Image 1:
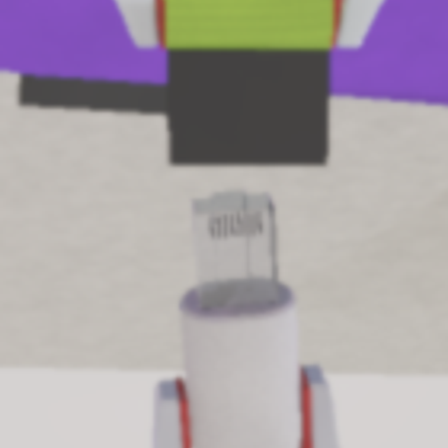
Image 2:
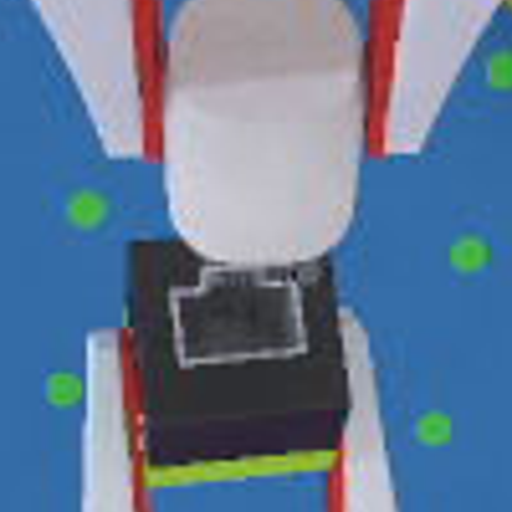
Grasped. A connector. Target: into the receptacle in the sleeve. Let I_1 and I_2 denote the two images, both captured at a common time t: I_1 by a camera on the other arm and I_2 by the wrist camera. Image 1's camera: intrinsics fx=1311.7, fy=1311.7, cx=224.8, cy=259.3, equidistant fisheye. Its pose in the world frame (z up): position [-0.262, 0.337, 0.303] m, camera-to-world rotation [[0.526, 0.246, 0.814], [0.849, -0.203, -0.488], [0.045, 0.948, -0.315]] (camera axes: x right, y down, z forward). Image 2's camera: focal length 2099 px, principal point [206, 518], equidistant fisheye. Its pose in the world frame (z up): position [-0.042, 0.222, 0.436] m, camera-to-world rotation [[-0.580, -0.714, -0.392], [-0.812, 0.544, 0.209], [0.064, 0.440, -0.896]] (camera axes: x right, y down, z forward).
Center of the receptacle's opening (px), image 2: [238, 321]
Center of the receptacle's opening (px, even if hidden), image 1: [247, 143]
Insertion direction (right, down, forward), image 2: [-0.04, 0.25, 0.97]
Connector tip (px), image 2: [259, 253]
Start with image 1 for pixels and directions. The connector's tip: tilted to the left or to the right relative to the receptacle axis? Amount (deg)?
3 degrees left
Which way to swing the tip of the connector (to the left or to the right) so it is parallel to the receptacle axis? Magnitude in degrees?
3 degrees right
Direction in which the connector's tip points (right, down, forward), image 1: [-0.05, -0.92, -0.39]
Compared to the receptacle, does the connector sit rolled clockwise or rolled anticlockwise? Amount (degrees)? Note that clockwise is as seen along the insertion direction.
7 degrees clockwise
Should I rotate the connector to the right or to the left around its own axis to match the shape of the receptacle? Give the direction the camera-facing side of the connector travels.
Left
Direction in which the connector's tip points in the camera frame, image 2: [0.01, 0.26, 0.97]
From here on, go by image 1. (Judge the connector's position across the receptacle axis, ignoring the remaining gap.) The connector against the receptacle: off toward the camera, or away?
away
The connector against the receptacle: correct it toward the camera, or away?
toward the camera
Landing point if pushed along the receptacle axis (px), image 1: [232, 136]
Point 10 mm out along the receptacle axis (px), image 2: [244, 287]
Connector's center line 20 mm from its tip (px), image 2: [261, 172]
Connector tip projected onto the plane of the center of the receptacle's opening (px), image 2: [253, 289]
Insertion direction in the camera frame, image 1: [0.00, -0.92, -0.38]
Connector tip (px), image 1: [232, 202]
